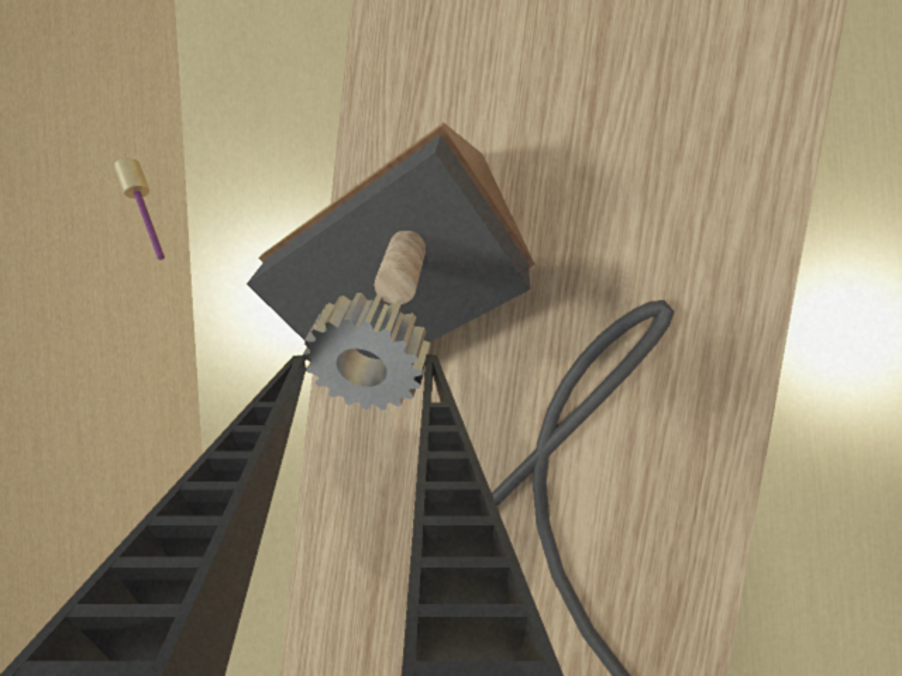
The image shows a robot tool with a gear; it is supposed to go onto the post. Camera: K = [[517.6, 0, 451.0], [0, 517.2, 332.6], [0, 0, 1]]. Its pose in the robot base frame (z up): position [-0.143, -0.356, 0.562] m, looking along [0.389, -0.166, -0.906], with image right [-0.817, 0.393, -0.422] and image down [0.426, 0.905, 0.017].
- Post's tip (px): [394, 287]
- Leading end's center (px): [372, 340]
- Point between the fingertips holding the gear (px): [365, 361]
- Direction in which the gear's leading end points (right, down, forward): [0.15, -0.63, 0.76]
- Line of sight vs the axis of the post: 33°

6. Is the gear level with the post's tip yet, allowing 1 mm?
No
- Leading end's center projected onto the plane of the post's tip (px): [388, 294]
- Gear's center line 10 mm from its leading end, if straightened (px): [365, 362]

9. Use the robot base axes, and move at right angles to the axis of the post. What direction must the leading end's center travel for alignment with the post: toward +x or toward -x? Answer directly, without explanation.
-x

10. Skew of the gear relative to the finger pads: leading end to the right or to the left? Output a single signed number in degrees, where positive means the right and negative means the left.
9

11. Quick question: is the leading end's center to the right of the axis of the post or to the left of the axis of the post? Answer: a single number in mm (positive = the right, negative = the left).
-1

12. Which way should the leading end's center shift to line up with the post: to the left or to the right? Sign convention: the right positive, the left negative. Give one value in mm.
1

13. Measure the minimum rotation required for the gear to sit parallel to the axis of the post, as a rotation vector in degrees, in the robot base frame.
[0, -4, 4]

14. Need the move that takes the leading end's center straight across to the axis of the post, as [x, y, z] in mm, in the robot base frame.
[-3.6, -0.8, 0.7]

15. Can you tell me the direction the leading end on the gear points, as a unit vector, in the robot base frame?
[-0.10, -0.64, -0.76]

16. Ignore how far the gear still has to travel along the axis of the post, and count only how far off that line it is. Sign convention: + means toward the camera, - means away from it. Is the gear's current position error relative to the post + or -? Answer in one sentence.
The error is -.

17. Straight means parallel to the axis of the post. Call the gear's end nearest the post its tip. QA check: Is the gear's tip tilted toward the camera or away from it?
The tip is tilted 5° toward the camera.
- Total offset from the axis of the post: 4 mm
